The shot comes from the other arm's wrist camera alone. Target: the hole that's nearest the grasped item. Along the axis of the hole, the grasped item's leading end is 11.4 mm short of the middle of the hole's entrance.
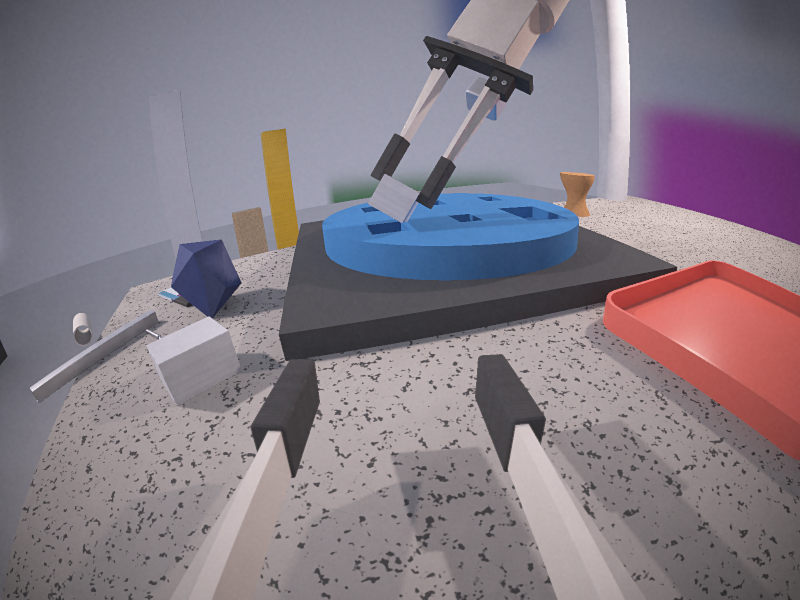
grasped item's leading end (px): [388, 213]
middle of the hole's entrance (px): [388, 225]
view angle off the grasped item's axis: 86 degrees
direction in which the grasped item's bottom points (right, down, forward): [-0.49, 0.83, 0.27]
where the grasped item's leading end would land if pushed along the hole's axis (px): [390, 227]

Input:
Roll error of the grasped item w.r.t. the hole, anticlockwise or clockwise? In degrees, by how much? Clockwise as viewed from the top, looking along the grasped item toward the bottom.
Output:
clockwise, 22 degrees

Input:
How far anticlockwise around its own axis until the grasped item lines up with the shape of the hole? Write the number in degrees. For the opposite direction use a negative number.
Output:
22

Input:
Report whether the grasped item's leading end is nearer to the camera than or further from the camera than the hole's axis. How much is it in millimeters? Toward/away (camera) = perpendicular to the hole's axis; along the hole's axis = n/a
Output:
Hard to tell from this view: probably between 10.0 mm nearer and 6.0 mm further. A closer look or another angle would help.

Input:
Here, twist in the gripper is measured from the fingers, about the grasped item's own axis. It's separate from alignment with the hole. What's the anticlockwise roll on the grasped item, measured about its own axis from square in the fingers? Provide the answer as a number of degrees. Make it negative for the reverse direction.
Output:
16

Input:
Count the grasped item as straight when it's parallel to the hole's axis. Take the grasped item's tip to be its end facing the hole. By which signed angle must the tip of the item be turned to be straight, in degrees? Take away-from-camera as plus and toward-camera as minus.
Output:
+5°

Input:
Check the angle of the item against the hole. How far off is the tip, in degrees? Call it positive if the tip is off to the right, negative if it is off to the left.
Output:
-34°

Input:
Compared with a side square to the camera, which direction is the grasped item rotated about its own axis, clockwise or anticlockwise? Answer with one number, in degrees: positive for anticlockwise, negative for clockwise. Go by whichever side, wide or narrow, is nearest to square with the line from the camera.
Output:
-7
